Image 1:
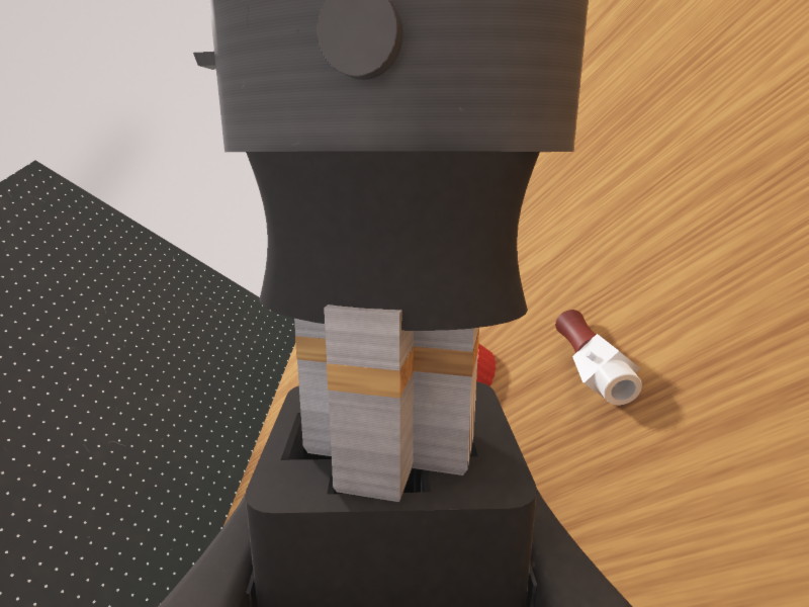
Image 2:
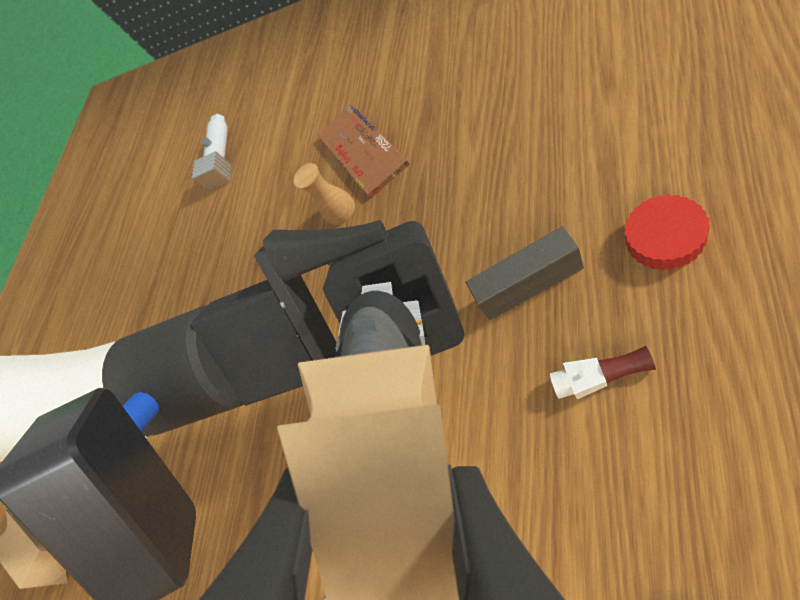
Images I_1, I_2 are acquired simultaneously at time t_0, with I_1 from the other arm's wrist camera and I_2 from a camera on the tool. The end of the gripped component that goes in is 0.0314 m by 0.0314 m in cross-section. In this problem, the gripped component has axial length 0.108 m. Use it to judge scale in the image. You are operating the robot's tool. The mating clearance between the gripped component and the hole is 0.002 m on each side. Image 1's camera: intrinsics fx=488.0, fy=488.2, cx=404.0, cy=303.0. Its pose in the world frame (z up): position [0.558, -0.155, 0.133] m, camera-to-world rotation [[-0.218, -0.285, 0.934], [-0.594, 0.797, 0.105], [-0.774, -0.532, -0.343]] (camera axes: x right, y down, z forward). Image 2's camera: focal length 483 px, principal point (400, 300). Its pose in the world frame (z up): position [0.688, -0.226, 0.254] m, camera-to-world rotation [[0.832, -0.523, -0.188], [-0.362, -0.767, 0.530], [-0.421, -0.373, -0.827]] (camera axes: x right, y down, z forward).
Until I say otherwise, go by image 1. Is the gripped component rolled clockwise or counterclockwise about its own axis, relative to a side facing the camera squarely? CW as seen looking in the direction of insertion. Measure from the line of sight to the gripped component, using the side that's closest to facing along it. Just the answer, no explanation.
Clockwise

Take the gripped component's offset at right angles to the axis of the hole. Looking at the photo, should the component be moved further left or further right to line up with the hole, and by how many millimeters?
Further left, 1.9 mm

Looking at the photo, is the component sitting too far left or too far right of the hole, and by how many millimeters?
Too far right, 1.9 mm

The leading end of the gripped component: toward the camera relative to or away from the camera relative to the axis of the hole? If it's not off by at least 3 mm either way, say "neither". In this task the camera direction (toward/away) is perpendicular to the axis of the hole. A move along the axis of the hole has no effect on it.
Toward

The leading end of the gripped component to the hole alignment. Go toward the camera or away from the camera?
Away

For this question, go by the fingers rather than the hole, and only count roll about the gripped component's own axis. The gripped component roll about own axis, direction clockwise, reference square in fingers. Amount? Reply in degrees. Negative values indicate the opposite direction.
-9

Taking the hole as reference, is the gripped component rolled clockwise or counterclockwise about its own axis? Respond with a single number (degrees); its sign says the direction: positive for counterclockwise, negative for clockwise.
-15

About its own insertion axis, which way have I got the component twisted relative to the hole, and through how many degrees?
Clockwise, through 15 degrees.
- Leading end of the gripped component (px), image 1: (390, 447)
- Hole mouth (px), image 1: (380, 433)
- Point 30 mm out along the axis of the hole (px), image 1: (378, 293)
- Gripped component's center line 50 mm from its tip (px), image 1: (387, 185)
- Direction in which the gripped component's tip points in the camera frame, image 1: [0.00, 0.96, 0.29]
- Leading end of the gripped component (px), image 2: (382, 317)
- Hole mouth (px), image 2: (392, 308)
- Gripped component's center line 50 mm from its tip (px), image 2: (382, 381)
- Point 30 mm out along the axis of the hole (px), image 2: (393, 341)
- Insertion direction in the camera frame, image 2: [-0.03, -0.38, 0.92]
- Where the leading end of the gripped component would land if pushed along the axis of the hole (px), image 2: (382, 317)
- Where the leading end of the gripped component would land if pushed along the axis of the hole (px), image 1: (390, 447)
